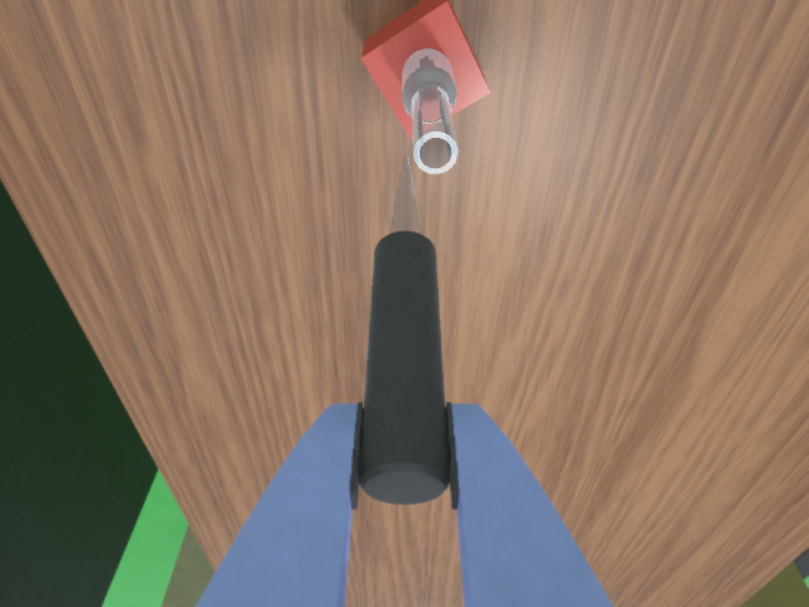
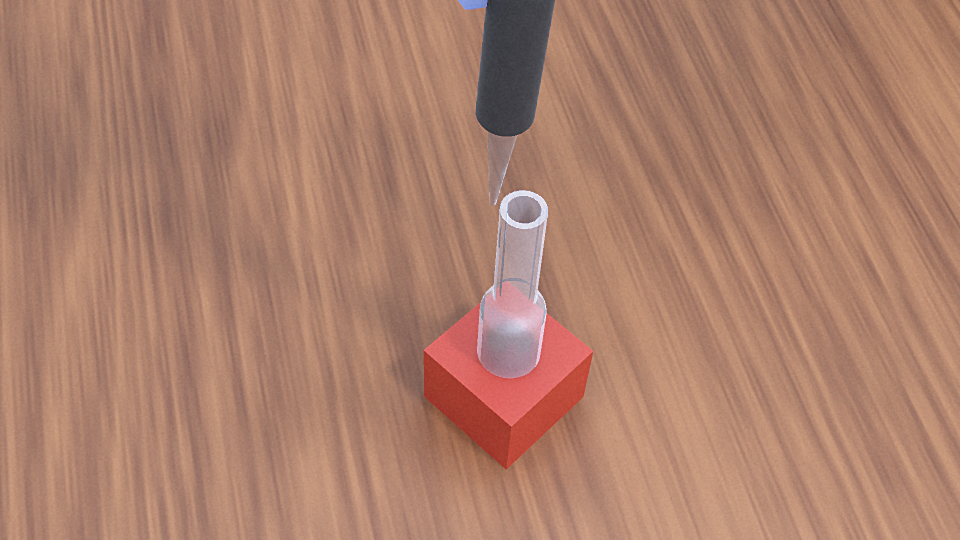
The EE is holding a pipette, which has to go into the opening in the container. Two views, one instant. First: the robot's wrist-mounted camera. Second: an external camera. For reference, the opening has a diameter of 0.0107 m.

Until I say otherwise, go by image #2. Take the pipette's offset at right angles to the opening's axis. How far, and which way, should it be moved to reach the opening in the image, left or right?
9.7 mm right
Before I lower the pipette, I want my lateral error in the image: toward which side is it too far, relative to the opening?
The left.
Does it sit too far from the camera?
No.
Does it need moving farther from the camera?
Yes.
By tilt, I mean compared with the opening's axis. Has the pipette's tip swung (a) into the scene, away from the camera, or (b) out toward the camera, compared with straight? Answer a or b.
a
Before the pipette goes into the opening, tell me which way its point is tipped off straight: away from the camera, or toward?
Away
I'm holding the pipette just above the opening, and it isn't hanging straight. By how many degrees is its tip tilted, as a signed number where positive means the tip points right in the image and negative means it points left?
-2°
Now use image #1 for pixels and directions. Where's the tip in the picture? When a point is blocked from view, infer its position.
(405, 158)
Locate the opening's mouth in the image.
(435, 153)
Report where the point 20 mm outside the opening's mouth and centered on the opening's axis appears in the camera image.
(438, 181)
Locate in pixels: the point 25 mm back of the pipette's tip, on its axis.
(405, 204)
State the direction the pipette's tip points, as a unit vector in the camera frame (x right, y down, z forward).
[0.00, -0.73, 0.68]
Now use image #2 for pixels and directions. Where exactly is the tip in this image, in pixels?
(492, 202)
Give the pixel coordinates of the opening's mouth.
(524, 209)
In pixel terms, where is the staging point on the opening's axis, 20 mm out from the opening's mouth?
(528, 168)
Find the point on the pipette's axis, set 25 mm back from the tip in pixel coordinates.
(499, 157)
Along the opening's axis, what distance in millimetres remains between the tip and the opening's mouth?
5.5 mm
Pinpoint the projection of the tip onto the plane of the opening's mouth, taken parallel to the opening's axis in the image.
(491, 213)
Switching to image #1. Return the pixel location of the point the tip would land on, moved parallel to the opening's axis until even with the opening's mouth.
(405, 151)
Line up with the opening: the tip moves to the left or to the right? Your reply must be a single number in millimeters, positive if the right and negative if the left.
9.9
